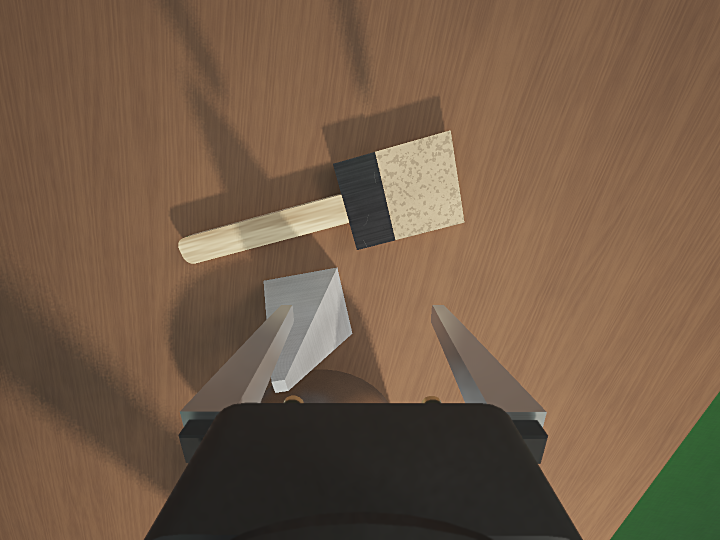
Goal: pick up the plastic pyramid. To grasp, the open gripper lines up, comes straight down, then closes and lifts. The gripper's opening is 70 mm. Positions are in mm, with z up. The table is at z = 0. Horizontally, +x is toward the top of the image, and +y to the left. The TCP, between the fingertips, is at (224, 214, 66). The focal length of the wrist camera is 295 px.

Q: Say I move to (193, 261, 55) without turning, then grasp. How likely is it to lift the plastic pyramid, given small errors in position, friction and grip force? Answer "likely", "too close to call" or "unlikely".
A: likely
